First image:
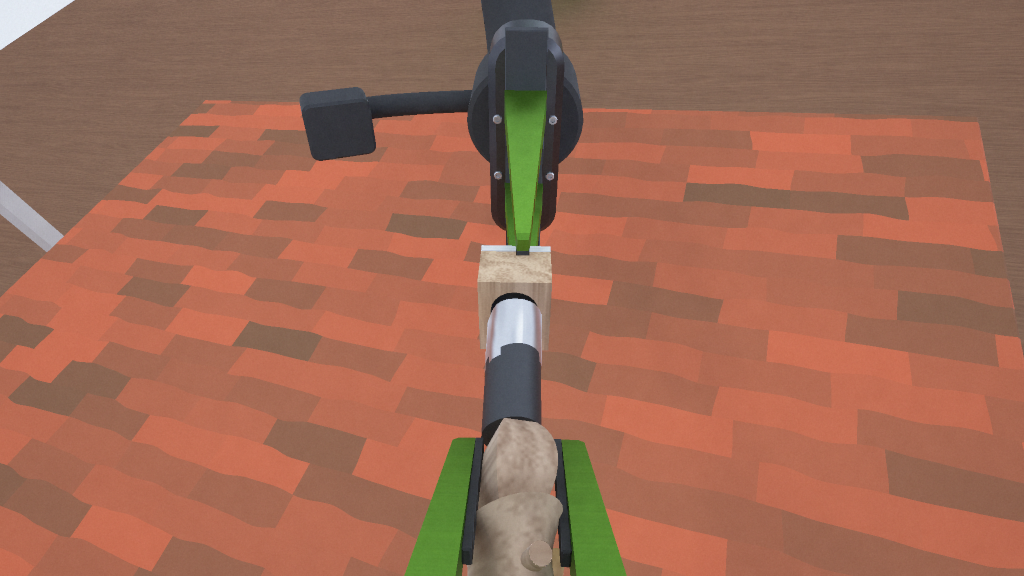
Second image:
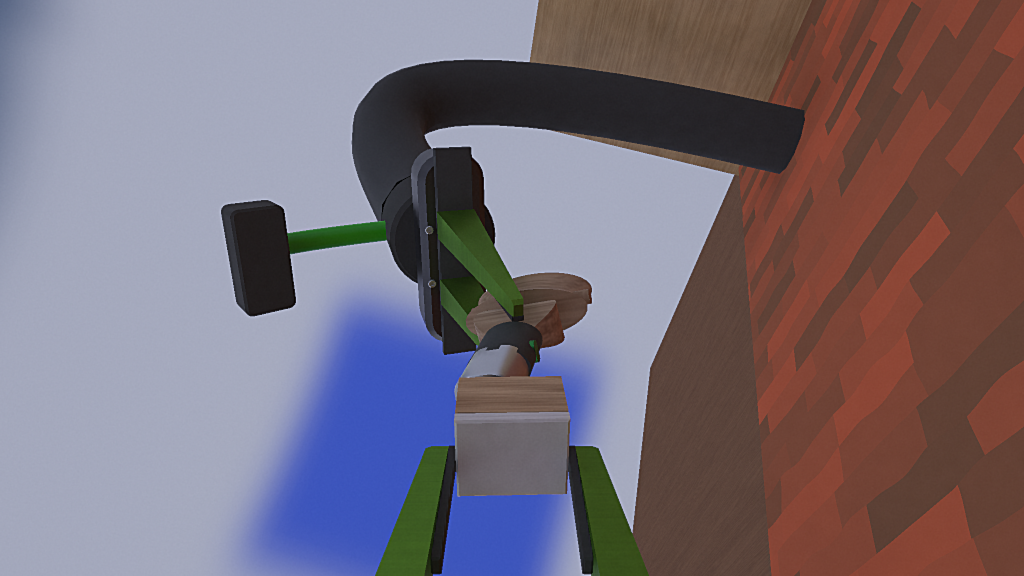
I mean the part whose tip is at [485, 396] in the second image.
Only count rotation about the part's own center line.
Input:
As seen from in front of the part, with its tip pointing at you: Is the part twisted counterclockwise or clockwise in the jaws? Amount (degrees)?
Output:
15° counterclockwise
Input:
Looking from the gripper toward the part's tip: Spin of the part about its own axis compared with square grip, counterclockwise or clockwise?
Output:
Clockwise
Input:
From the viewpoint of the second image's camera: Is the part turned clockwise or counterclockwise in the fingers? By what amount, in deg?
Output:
15° counterclockwise
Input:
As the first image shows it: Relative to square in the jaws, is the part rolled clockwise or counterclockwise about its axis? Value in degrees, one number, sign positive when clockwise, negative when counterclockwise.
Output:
15
